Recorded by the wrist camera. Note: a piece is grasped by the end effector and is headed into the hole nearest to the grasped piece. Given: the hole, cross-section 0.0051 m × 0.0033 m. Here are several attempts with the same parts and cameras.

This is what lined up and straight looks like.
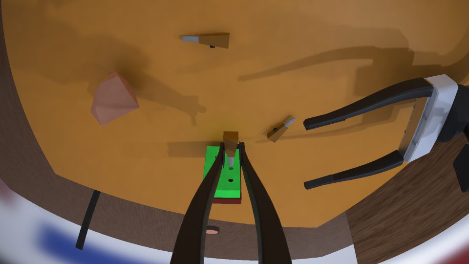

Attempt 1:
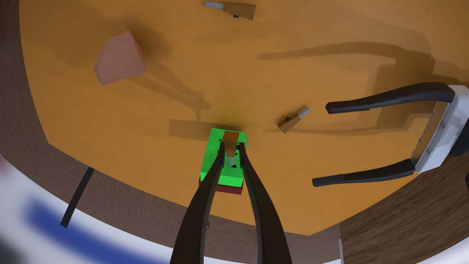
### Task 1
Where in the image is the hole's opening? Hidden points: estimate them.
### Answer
(233, 166)

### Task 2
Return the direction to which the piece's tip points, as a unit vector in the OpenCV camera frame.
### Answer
[-0.02, 0.71, 0.70]

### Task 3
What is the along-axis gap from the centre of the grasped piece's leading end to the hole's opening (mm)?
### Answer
1.7 mm

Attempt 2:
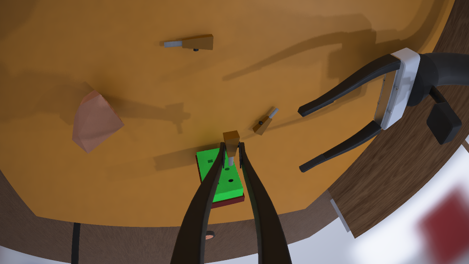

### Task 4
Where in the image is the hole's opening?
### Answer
(230, 180)

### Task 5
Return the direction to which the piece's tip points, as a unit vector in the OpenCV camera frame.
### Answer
[-0.03, 0.72, 0.70]

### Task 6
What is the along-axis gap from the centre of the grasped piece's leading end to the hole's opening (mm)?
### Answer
26.0 mm
